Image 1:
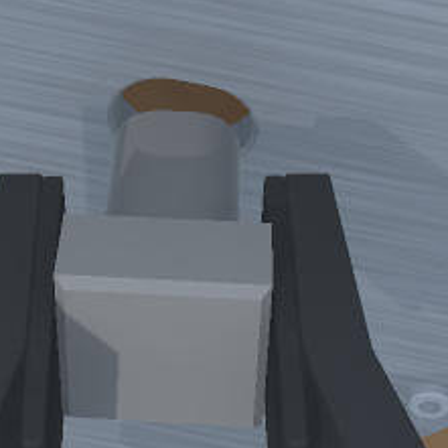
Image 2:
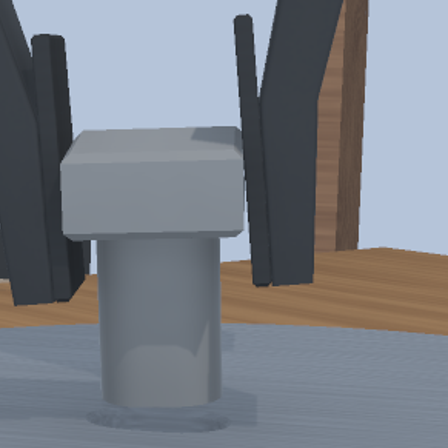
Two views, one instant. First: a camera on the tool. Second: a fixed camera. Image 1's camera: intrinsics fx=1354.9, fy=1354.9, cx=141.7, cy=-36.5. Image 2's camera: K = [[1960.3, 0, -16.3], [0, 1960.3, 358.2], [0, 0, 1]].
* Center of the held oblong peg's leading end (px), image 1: [177, 146]
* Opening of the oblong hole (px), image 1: [182, 124]
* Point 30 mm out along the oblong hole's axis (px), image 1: [154, 333]
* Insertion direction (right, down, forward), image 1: [0.12, -0.63, 0.77]
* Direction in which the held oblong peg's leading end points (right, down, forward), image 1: [0.07, -0.56, 0.83]
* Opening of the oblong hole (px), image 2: [158, 419]
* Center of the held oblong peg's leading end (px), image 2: [161, 394]
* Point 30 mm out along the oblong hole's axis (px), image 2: [164, 177]
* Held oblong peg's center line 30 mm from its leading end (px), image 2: [155, 154]
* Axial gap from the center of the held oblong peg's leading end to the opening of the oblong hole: 3.0 mm
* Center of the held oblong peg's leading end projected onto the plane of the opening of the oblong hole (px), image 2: [161, 418]
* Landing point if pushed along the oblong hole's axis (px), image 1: [179, 128]
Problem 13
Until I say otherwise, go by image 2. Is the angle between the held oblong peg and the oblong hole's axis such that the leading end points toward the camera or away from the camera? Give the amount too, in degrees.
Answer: Away, 5°
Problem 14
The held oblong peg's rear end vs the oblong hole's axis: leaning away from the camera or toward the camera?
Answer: Toward
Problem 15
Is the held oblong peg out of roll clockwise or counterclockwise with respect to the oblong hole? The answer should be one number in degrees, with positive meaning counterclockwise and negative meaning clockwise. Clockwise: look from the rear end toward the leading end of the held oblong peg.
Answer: 9
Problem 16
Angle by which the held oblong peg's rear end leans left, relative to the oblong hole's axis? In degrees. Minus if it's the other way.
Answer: 3
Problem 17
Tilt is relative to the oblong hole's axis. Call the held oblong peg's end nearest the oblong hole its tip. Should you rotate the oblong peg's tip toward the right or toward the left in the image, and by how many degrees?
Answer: Toward the left, 3°
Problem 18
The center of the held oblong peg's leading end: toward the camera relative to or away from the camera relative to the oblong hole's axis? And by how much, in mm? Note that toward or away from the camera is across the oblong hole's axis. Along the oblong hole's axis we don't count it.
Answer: Away, 0.7 mm
